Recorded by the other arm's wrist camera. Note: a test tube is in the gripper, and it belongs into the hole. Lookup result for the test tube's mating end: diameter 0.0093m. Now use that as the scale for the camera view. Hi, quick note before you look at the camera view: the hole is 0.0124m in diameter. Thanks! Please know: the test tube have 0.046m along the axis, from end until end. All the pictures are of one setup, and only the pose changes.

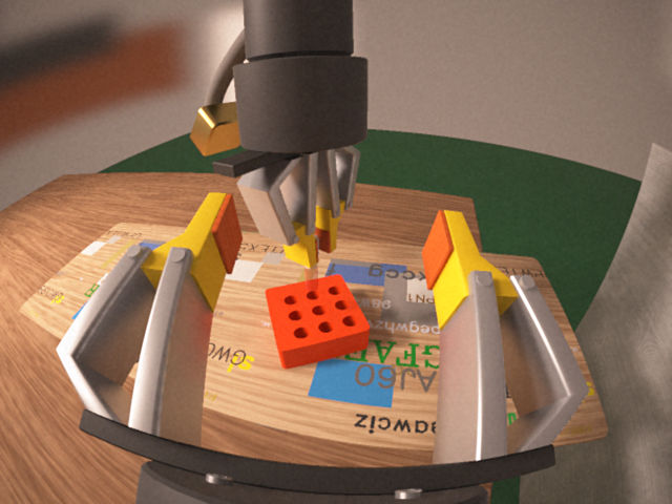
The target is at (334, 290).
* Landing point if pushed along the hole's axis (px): (314, 314)

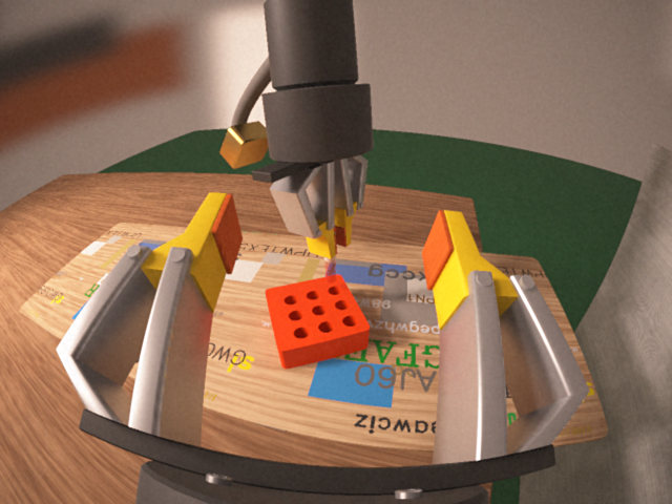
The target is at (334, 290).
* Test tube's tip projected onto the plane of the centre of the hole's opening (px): (331, 289)

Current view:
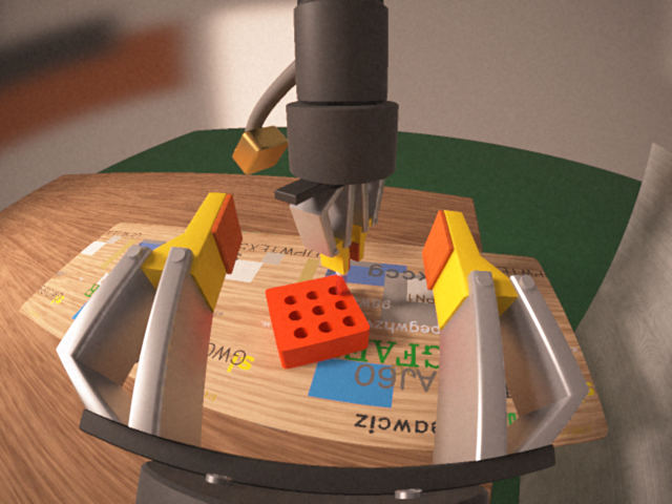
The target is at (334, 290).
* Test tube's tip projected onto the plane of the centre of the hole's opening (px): (341, 293)

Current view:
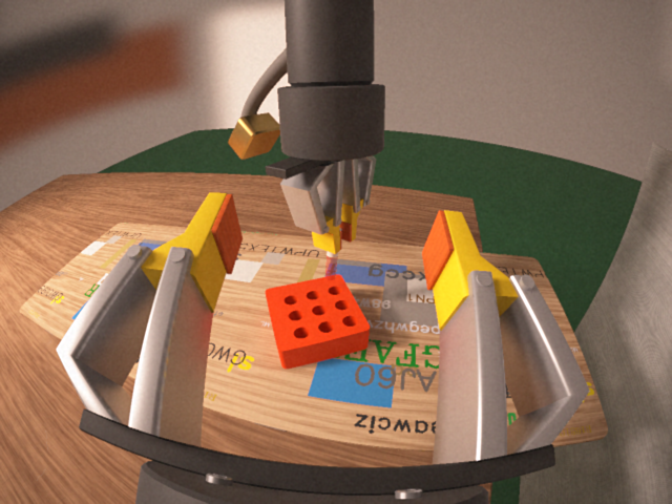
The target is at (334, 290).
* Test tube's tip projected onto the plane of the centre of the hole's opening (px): (330, 288)

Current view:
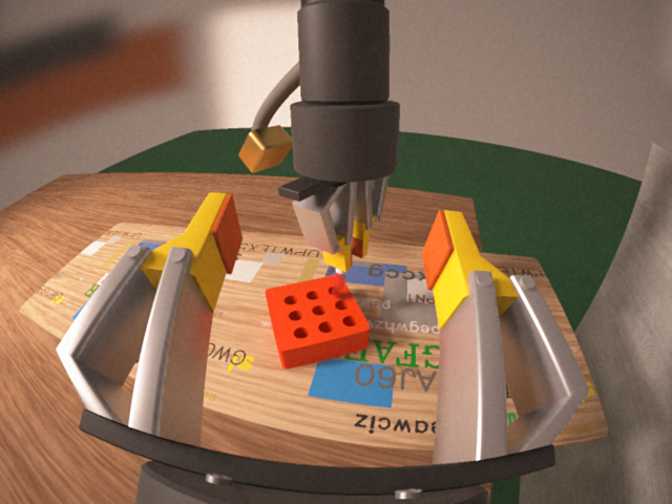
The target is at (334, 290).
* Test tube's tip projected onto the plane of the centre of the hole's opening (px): (336, 298)
